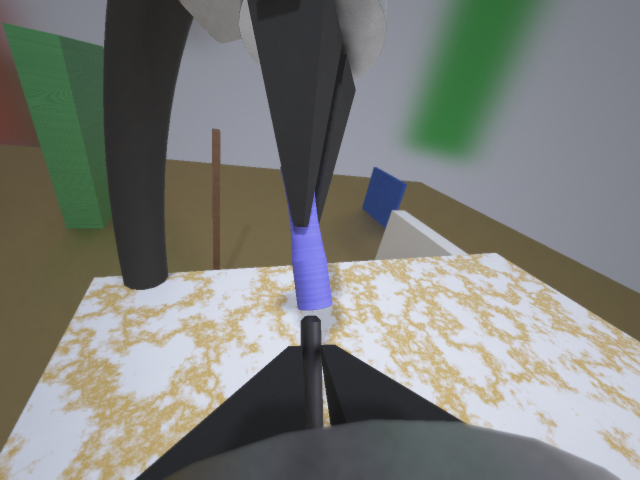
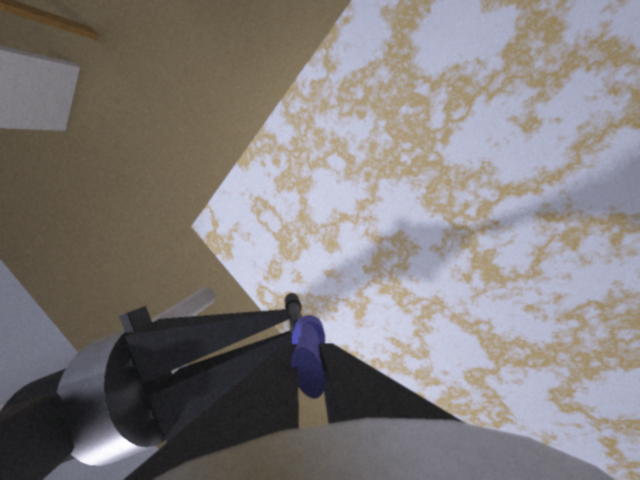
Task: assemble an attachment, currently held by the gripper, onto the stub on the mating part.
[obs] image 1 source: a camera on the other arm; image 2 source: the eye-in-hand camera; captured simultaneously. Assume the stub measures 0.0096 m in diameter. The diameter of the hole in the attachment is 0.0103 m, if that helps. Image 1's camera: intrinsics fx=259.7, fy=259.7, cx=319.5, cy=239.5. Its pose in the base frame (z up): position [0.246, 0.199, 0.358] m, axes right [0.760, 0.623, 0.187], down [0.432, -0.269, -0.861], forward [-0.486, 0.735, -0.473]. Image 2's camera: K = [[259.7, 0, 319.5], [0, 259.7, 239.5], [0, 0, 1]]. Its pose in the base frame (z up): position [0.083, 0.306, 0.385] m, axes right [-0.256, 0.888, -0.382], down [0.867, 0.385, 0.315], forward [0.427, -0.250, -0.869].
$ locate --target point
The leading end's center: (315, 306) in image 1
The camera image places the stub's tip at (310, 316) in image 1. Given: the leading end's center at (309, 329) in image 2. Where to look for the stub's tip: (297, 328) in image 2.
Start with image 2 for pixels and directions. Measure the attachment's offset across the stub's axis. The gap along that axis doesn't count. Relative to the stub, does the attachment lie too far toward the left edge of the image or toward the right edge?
It lies too far toward the right edge.
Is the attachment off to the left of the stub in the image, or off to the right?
It's off to the right.
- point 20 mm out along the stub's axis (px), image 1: (309, 272)
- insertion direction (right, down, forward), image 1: [0.02, 0.99, -0.13]
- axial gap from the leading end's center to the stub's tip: 4 mm
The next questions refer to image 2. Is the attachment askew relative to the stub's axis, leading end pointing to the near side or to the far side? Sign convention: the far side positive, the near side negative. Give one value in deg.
6.3
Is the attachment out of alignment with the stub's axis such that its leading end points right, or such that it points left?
right
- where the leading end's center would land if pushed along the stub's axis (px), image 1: (315, 314)
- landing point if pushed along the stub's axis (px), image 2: (308, 327)
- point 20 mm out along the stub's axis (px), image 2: (300, 338)
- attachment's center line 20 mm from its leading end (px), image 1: (309, 265)
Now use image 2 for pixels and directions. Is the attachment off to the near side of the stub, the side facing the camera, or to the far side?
far
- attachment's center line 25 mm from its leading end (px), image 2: (308, 339)
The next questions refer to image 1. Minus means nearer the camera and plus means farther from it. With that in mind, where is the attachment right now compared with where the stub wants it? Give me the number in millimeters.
+6 mm
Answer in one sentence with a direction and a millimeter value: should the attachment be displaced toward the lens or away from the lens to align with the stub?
It should be displaced 6 mm toward the lens.
